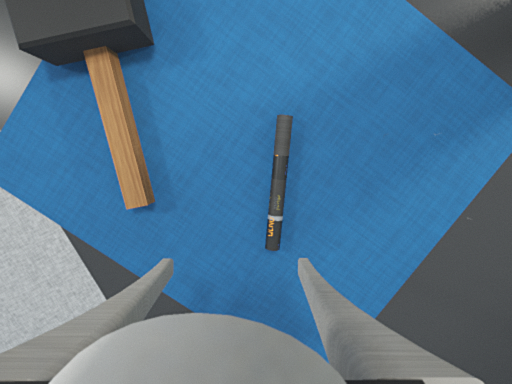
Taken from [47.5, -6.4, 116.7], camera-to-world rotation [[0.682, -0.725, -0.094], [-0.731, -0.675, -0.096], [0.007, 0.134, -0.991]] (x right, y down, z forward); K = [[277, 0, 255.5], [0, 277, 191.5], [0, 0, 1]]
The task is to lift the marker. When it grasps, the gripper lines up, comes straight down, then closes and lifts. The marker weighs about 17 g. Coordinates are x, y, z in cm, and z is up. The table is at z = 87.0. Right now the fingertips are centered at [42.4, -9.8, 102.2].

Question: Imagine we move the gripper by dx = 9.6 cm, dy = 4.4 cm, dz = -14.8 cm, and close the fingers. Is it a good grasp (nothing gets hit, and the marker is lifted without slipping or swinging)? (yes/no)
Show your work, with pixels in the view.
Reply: Open fingertips: [243, 115] and [309, 115]
Their height above the table: 0.4 cm
Way in: clear.
The fingers overlap it by 1.2 cm from their tips.
Width at the pads: 1.6 cm
Once gripped, the pads press on it head-on.
Weight: about 17 g
Center of mass: [278, 183], 6.9 cm horizontally from the middle of where it's gripped
The pads can hold that.
Answer: yes

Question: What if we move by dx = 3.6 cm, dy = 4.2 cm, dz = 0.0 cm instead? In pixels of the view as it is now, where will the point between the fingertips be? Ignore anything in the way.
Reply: [223, 165]

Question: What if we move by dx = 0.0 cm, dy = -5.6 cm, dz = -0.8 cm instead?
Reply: [306, 322]

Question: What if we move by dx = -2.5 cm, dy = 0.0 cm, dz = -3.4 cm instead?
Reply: [214, 271]

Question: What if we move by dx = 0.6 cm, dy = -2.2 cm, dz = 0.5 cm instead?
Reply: [272, 288]

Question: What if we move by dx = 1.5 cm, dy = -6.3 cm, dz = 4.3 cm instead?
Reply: [367, 383]

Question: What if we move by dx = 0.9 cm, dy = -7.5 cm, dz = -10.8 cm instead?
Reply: [307, 265]

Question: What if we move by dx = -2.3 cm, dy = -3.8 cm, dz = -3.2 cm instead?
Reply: [257, 307]

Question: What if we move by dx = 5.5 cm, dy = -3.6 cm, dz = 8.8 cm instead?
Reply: [490, 356]
